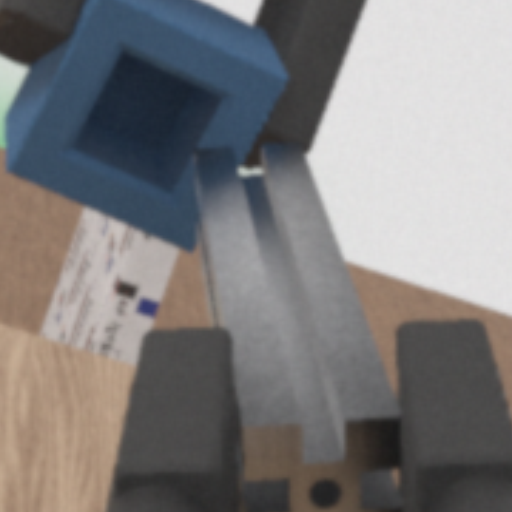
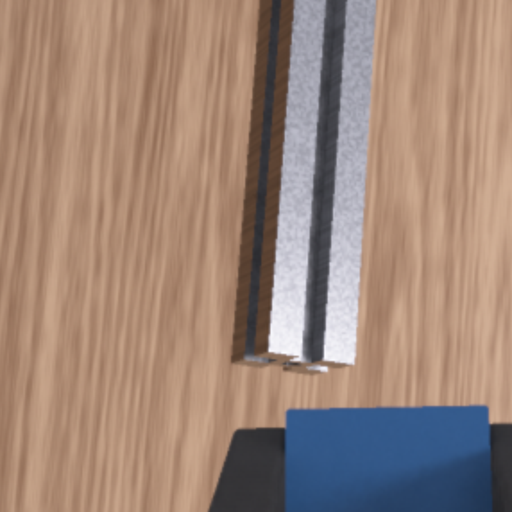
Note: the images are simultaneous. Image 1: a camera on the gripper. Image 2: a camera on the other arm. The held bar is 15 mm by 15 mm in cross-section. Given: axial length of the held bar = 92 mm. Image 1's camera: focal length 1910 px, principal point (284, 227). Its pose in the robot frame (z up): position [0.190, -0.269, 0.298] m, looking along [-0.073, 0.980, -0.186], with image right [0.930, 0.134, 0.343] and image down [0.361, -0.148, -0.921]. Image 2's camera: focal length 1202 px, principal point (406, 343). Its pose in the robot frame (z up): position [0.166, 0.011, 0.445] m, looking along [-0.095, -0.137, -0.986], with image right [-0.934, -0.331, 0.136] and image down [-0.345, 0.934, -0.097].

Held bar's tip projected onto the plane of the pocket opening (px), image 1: (240, 172)
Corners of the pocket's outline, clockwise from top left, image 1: (122, 52), (224, 100), (172, 197), (71, 151)
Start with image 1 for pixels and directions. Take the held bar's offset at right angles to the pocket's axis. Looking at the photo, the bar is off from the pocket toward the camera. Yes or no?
No
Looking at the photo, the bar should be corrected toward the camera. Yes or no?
Yes
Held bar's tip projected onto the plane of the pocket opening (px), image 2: (291, 424)
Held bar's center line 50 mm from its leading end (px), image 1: (283, 328)
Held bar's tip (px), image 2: (291, 364)
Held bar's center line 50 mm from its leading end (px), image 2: (312, 73)
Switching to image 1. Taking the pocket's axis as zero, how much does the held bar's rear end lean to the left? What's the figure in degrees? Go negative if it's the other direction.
2
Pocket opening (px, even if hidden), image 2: (387, 421)
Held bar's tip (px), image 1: (249, 196)
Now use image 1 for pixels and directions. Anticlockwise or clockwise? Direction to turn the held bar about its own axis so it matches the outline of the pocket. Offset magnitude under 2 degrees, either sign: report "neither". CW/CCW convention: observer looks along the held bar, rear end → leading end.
Clockwise
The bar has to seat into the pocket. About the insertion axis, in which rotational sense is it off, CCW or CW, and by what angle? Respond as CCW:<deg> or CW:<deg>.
CCW:30
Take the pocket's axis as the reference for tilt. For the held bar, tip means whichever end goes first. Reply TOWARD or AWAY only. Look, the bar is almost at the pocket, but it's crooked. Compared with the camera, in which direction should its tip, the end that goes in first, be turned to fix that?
TOWARD
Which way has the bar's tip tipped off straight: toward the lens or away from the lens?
Away from the lens, by 4°.
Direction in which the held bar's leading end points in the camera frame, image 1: [-0.09, -0.32, 0.94]
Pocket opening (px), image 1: (147, 126)
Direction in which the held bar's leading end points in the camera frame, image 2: [-0.05, 0.98, -0.19]
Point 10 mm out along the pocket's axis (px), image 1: (153, 149)
